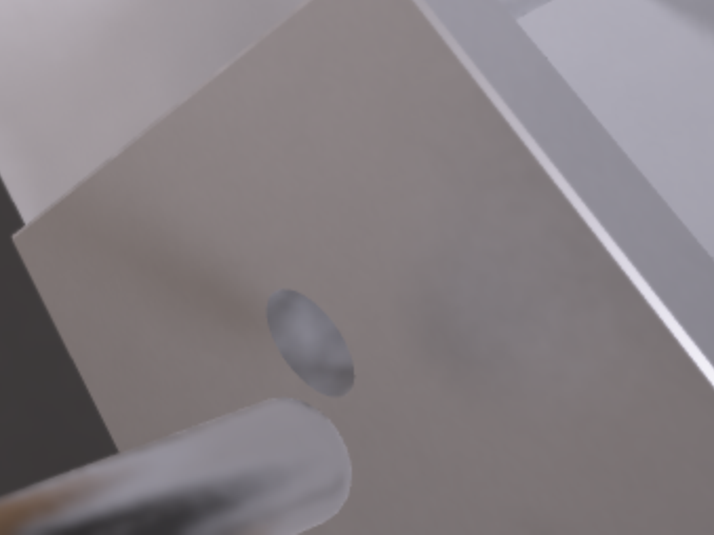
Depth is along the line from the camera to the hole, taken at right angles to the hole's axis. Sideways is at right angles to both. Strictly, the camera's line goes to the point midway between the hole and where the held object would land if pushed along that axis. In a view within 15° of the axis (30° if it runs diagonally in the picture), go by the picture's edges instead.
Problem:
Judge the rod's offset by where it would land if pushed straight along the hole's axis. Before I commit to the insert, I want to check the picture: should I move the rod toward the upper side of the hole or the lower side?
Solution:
Move it toward the upper side in the picture.

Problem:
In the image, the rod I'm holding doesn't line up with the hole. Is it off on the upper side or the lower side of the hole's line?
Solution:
lower

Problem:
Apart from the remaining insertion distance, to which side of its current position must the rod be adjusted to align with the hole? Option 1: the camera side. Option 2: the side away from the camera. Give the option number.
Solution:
2

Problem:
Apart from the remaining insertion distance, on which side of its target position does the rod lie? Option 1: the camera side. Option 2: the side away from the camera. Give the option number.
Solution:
1

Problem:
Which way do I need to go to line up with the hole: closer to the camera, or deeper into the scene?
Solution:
Deeper into the scene.

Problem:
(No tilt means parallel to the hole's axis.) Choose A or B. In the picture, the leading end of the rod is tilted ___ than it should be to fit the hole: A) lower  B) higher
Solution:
A
